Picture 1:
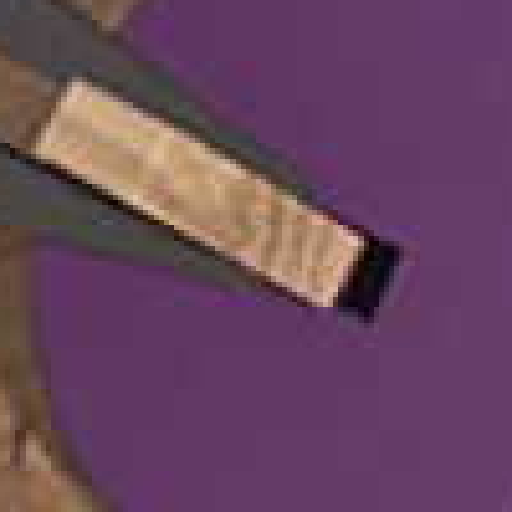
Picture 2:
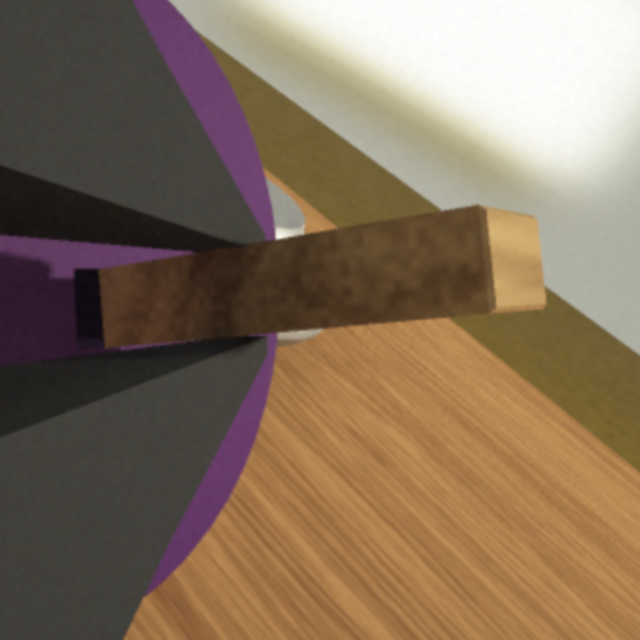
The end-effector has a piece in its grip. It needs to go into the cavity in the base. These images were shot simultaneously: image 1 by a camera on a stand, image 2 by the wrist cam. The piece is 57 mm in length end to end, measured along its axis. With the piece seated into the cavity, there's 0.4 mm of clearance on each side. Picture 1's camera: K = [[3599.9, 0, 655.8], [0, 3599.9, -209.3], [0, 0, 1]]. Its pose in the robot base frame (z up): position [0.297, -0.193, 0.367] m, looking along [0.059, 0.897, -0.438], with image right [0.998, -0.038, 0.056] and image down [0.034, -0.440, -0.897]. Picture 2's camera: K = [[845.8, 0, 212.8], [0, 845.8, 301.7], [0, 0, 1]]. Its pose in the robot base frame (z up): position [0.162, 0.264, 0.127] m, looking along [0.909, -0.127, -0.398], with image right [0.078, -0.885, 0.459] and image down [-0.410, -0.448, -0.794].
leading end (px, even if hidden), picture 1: [299, 250]
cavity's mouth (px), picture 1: [336, 263]
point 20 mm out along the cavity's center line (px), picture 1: [267, 238]
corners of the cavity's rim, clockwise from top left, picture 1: [302, 202], [404, 249], [370, 326], [269, 277]
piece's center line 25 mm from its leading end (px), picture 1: [217, 204]
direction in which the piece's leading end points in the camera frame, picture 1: [0.39, 0.37, 0.84]
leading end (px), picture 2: [142, 307]
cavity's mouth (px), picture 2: [120, 305]
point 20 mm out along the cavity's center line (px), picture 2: [220, 304]
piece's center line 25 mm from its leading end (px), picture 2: [279, 290]
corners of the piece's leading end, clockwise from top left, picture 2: [99, 273], [176, 274], [182, 337], [104, 344]
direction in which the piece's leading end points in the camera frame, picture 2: [-0.79, 0.10, 0.60]
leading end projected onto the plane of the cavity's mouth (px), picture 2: [109, 307]
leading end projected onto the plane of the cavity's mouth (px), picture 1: [323, 259]
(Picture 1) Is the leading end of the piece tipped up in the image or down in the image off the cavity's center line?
down
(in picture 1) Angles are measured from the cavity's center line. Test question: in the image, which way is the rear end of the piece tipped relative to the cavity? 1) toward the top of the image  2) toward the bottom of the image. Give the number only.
1
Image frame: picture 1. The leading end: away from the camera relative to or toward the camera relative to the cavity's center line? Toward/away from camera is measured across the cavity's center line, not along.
away
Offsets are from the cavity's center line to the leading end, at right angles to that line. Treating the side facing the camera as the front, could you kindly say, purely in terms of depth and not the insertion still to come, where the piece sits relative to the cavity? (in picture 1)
Behind it
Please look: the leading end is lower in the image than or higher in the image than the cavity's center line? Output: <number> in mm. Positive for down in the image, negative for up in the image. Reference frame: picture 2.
0.3
